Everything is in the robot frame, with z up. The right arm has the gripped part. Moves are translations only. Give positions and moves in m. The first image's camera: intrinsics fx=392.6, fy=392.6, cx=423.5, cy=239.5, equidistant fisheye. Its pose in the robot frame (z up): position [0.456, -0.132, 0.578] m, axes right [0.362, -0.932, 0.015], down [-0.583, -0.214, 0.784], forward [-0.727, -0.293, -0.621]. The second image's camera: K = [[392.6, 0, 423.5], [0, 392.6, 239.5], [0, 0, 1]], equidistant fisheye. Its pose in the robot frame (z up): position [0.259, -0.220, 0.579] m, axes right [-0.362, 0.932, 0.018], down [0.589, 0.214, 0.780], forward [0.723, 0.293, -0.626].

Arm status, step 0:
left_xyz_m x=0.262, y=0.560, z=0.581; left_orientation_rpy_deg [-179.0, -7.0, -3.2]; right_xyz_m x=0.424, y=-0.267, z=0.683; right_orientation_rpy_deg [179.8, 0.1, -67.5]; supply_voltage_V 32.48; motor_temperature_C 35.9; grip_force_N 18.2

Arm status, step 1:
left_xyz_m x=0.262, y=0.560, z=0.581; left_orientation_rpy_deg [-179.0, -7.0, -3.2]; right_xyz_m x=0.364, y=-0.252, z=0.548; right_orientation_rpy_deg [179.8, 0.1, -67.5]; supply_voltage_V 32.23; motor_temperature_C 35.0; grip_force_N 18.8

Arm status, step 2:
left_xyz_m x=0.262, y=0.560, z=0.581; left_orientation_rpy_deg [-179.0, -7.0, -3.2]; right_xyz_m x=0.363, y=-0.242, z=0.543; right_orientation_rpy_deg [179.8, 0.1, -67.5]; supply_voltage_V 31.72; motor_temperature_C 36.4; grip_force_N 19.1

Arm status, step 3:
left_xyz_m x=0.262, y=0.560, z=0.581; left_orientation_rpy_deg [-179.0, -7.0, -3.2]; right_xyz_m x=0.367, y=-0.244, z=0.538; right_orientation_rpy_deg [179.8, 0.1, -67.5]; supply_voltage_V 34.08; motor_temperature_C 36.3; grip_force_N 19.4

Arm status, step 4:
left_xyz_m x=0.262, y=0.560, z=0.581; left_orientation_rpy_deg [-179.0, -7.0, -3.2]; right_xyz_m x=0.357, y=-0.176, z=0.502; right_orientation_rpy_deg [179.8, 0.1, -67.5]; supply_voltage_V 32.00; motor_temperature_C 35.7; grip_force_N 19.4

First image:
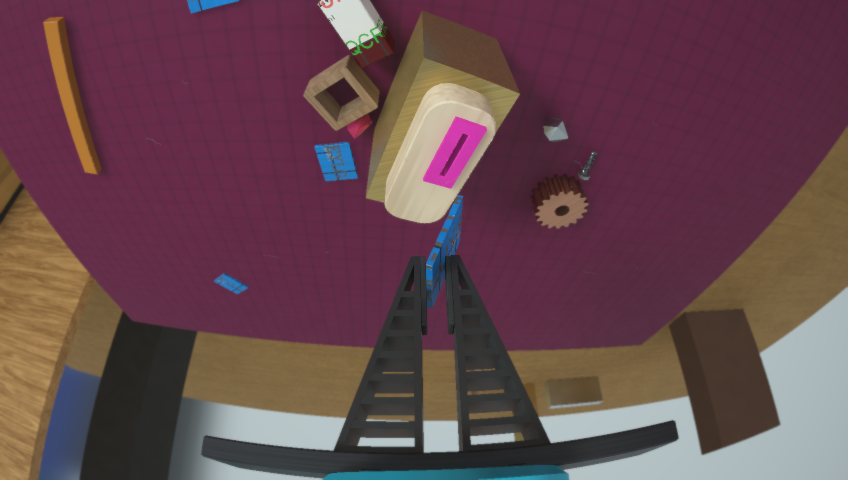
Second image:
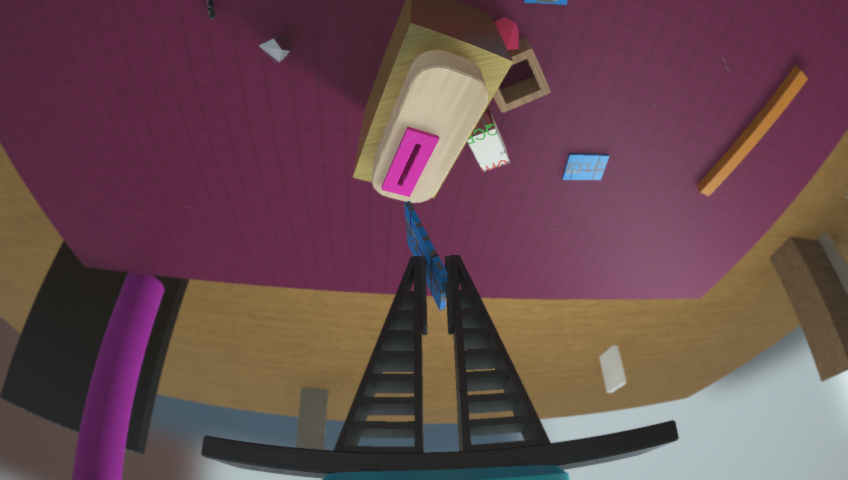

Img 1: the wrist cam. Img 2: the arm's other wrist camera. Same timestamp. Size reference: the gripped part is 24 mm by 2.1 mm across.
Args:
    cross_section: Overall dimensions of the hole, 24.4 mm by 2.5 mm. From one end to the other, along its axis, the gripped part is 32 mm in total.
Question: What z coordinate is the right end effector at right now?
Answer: 0.502 m

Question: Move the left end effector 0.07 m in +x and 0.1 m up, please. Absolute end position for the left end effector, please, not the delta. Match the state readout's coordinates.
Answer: x=0.332, y=0.560, z=0.681
